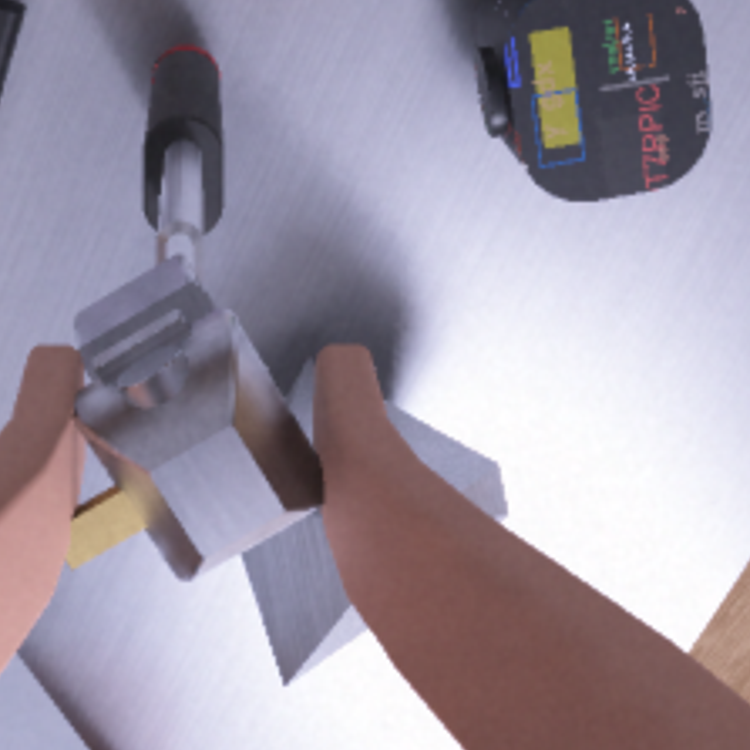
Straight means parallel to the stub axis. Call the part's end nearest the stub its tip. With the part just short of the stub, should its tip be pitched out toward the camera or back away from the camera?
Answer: Out toward the camera
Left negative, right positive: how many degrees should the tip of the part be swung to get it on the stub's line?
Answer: 6°
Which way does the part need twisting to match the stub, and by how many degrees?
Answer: Clockwise, 30°
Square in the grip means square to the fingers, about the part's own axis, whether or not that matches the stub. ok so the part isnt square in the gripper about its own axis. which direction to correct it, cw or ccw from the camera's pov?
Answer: cw
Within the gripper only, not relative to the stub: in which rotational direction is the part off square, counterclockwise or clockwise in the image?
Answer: Counterclockwise
